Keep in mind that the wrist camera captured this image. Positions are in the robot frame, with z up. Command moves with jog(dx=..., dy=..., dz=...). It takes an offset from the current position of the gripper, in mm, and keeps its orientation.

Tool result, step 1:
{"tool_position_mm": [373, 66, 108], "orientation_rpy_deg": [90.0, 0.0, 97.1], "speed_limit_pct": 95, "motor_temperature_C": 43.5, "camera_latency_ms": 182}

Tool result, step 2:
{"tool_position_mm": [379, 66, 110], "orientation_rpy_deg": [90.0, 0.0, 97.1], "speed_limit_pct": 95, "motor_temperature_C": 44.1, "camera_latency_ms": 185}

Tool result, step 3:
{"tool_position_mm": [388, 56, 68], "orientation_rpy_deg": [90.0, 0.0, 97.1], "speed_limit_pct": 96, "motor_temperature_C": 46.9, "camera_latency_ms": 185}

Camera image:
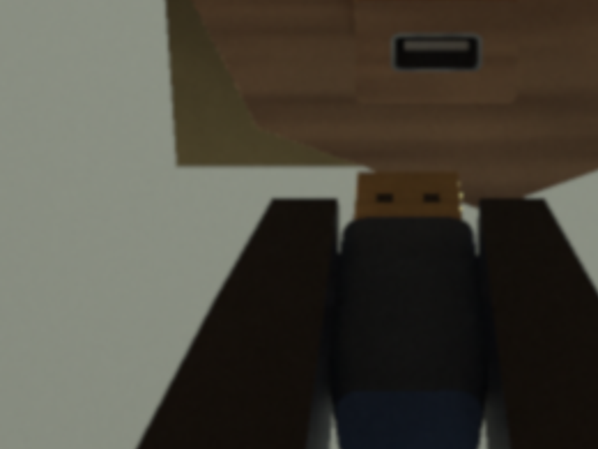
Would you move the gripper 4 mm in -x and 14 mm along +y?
jog(dx=-4, dy=14, dz=0)

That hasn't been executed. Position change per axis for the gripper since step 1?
[15, -10, -40]
